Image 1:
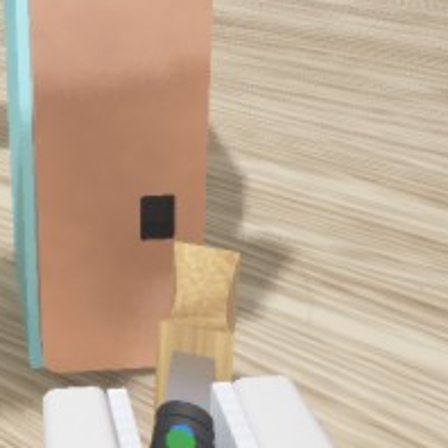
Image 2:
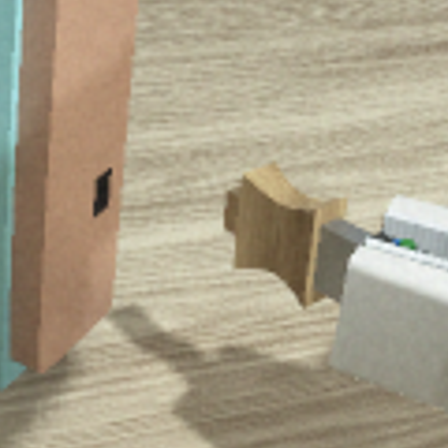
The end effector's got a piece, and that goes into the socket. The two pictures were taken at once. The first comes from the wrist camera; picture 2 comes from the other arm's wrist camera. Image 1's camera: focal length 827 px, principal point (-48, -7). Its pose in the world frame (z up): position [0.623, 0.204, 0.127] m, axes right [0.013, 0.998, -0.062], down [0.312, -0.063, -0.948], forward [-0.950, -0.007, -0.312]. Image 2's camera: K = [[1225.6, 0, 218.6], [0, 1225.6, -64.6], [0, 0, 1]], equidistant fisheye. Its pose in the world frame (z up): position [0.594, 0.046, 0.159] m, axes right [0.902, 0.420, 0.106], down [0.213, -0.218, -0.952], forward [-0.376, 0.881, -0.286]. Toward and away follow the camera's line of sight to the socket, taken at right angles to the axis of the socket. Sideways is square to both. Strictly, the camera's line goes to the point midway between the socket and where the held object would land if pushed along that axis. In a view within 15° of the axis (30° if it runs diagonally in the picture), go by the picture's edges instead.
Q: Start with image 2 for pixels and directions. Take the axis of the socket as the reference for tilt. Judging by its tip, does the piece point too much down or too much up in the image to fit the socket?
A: up
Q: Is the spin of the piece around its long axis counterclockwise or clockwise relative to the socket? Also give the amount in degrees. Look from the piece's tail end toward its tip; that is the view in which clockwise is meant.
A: clockwise, 1°
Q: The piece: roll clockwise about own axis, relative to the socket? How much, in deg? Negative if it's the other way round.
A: 1
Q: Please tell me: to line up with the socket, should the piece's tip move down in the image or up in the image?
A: down
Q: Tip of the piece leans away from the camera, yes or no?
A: Yes
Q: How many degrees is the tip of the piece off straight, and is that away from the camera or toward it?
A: 20°, away from the camera
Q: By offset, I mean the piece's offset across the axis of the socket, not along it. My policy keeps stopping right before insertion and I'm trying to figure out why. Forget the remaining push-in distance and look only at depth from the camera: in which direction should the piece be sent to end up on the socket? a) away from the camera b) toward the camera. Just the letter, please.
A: a
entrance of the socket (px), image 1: (157, 217)
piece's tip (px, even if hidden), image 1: (205, 288)
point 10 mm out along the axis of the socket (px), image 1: (172, 251)
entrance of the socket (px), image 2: (102, 193)
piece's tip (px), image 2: (234, 206)
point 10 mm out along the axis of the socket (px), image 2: (146, 208)
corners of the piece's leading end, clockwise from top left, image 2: (226, 191), (245, 184), (241, 220), (223, 227)
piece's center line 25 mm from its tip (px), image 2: (333, 257)
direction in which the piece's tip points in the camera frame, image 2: [-0.69, -0.23, 0.68]
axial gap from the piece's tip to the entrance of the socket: 28.4 mm
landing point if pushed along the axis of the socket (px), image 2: (104, 163)
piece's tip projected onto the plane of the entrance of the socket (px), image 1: (157, 185)
